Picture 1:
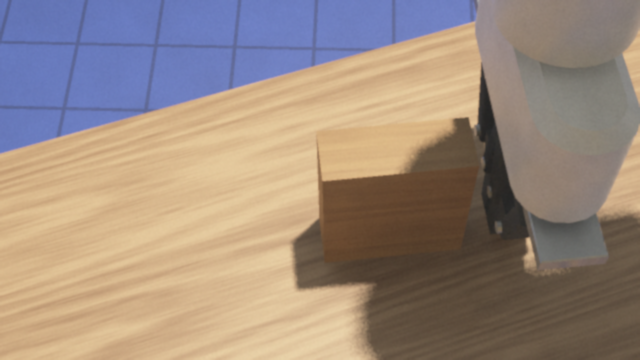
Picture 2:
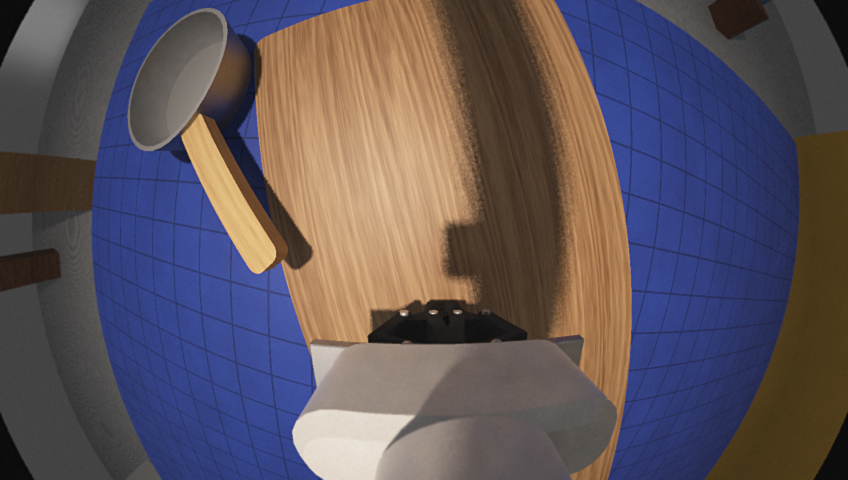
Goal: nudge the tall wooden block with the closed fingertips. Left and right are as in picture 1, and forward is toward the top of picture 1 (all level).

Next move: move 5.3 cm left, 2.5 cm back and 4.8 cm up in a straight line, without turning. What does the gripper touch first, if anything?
The tall wooden block
